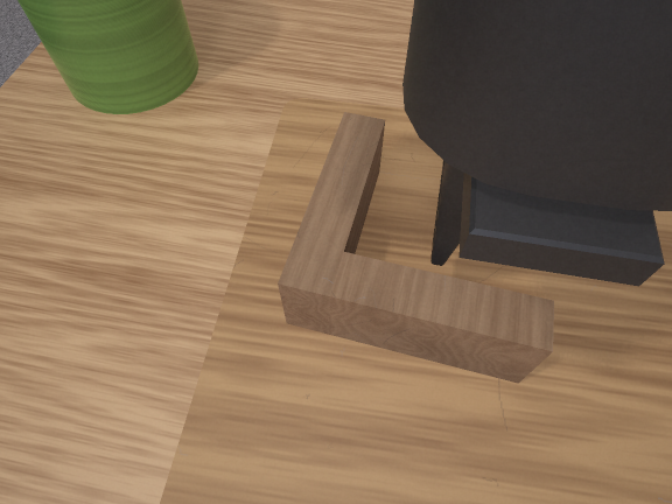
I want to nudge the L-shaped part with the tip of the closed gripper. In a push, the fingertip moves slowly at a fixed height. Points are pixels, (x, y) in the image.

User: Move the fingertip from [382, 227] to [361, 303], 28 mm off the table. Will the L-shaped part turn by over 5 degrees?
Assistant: No
